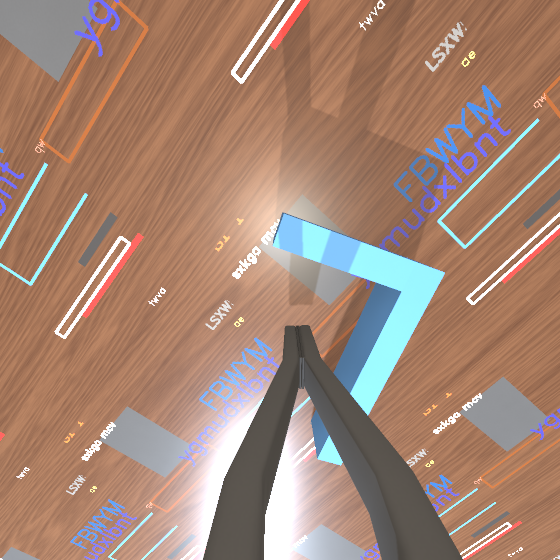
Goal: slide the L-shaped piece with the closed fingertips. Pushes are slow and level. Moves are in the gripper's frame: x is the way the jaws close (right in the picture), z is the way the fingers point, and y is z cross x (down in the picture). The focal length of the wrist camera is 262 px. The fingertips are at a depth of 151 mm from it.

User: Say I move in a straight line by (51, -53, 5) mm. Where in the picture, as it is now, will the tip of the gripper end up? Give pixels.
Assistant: (394, 245)

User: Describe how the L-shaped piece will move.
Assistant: It slides, and turns clockwise by about 15° (seen from above).

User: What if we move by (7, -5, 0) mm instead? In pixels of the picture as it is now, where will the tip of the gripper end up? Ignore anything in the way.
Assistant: (309, 332)

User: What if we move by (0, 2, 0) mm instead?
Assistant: (296, 342)

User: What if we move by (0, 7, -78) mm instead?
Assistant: (316, 503)
